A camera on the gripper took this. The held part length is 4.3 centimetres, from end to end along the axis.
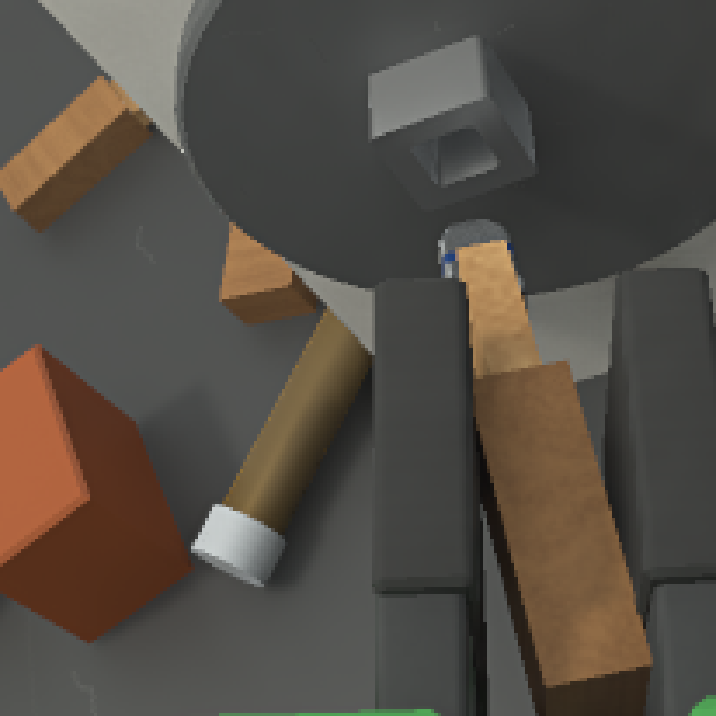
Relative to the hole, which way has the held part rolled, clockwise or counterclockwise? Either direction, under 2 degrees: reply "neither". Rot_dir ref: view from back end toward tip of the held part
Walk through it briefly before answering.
Across its tip, its midline runs from (449, 237) to (487, 230)
Matched to the hole, that would run from (451, 242) to (485, 226)
So it's rolled about 22° clockwise
=> clockwise

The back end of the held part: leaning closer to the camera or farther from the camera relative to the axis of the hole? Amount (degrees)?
closer, 4 degrees

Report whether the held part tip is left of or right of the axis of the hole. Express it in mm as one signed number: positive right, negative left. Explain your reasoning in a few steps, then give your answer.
Tip at (468, 234), hole at (455, 156)
Gap along the axis ≈ 7.4 mm
Pushed straight in, it lands at (461, 165)
Its miss has a component of 5.5 px right
Scale that way ≈ 12.03 px/mm
Offset = 5.5 / 12.03 = 0.5 mm
=> 0.5
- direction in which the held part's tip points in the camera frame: [-0.19, -0.81, 0.55]
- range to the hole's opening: 12.6 cm
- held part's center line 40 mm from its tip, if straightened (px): (512, 704)
